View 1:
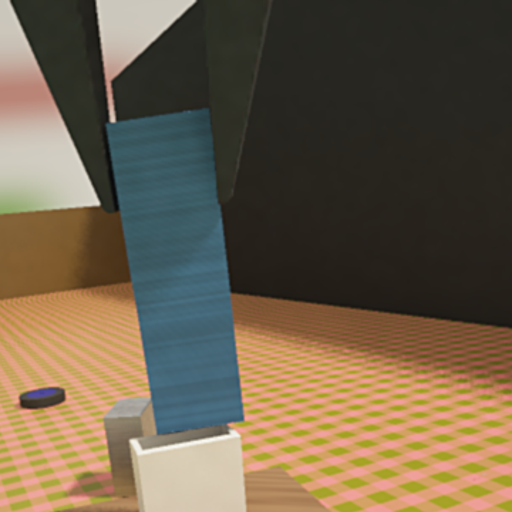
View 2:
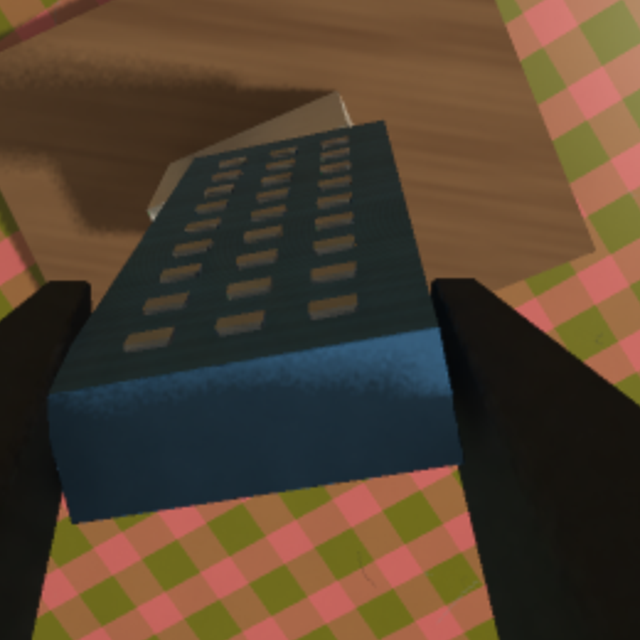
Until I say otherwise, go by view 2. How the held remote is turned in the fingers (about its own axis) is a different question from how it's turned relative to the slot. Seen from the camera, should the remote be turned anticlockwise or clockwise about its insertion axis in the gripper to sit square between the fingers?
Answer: Clockwise

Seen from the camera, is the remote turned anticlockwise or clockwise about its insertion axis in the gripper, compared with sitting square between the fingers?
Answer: Anticlockwise

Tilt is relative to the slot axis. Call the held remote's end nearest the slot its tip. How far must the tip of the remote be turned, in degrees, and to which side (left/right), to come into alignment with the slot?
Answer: 2.4 degrees, left

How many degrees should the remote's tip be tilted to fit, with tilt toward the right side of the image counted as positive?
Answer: -2.4°

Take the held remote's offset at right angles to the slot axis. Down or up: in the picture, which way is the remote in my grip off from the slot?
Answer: up

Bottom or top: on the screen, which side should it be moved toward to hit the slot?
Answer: bottom

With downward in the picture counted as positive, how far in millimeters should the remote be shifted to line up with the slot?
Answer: +9.0 mm

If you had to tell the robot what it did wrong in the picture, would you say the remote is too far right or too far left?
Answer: I'd say it's too far right.

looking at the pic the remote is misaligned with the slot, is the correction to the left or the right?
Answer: to the left

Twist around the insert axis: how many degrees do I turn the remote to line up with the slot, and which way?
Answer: 11.7°, counterclockwise

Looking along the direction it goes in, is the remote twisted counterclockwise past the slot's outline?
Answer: No.

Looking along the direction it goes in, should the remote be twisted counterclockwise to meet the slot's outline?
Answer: Yes.
